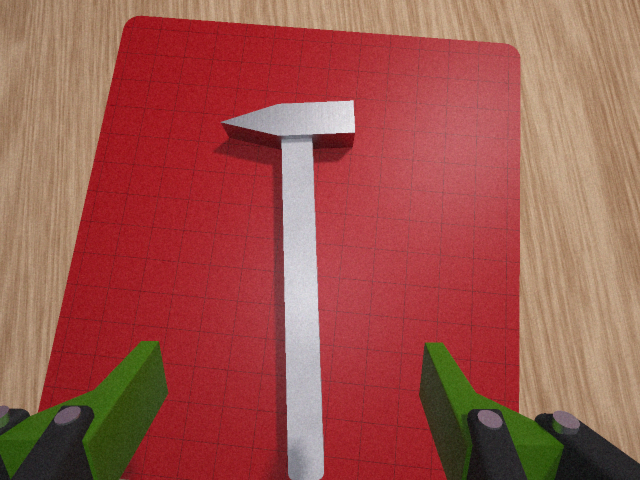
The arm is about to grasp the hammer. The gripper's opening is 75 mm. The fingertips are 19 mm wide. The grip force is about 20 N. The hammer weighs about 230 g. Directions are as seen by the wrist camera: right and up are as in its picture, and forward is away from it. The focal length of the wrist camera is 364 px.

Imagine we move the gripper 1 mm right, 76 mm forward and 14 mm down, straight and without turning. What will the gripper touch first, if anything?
Nothing

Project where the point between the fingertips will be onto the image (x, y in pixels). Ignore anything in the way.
(306, 342)

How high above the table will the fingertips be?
29 mm

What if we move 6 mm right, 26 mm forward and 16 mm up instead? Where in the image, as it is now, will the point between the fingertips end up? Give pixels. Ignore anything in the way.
(315, 299)

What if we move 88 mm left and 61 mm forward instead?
(109, 321)

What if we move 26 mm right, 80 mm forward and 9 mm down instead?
(354, 330)

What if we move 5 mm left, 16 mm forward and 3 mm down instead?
(280, 361)

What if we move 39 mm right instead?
(426, 369)

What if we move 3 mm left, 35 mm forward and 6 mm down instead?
(290, 351)

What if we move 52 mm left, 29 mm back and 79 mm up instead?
(32, 41)
